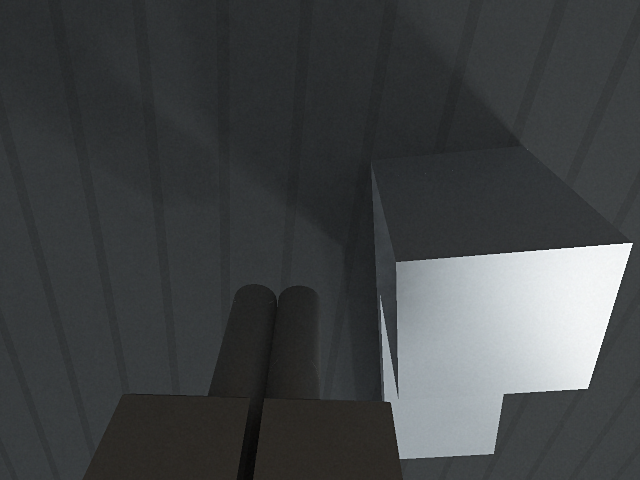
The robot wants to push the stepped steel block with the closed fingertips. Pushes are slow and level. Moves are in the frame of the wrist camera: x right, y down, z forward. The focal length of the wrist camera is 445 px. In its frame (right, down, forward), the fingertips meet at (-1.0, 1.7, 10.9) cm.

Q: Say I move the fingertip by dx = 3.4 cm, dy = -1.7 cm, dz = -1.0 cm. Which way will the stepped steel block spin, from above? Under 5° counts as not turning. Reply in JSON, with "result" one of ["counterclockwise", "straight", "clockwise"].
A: {"result": "clockwise"}
